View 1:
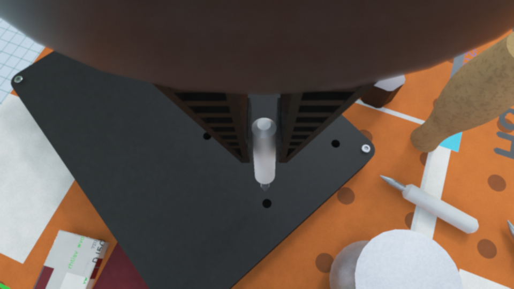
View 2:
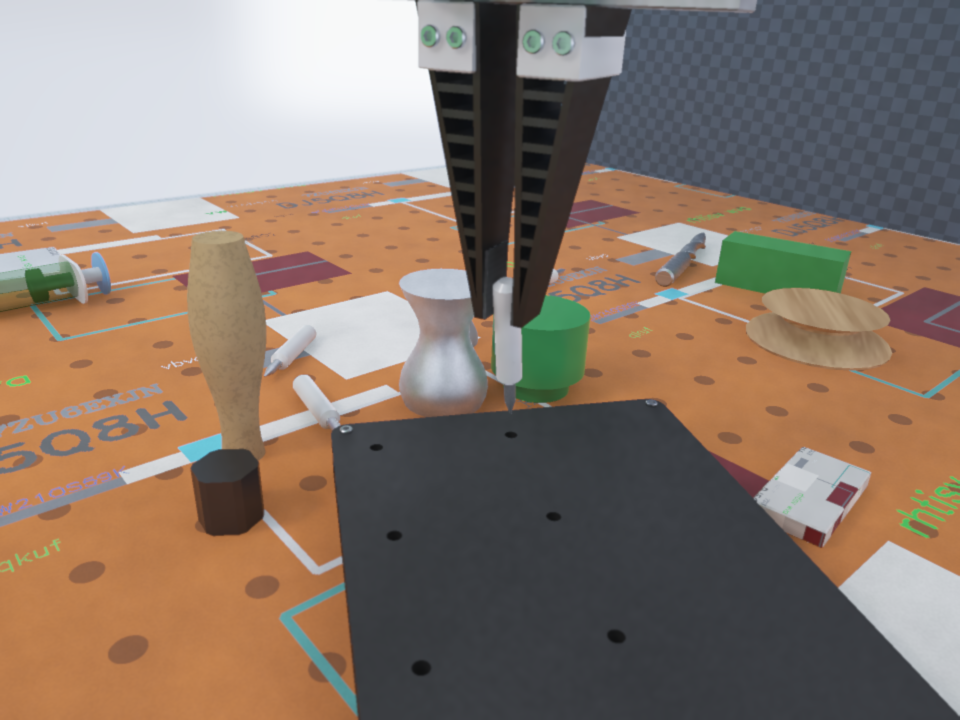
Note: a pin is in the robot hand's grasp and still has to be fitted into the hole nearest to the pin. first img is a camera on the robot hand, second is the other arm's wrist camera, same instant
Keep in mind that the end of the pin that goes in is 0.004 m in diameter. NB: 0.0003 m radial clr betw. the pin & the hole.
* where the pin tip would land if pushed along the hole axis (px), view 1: [265, 196]
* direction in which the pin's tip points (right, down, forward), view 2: [0.05, 0.81, 0.58]

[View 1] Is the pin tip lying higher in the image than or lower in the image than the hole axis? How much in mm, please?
higher, 3.7 mm

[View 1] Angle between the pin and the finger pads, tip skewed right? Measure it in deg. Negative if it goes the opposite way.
1
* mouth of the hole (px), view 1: [266, 203]
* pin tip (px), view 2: [510, 413]
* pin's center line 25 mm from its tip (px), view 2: [508, 355]

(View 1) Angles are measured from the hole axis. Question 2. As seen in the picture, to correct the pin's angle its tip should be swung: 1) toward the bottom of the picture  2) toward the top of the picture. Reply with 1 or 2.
2

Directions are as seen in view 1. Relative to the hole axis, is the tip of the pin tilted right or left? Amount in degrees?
0°
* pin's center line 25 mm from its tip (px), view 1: [264, 165]

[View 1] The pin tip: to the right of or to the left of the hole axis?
left

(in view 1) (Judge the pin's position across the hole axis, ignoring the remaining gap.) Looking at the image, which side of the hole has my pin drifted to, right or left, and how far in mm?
Left, 0.9 mm
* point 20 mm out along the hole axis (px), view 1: [267, 194]
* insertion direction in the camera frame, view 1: [0.02, 0.37, 0.93]
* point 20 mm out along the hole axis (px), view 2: [514, 386]
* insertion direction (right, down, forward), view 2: [-0.04, 0.90, 0.43]
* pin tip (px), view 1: [265, 191]
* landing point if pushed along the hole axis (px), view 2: [508, 440]
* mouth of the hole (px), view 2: [511, 434]
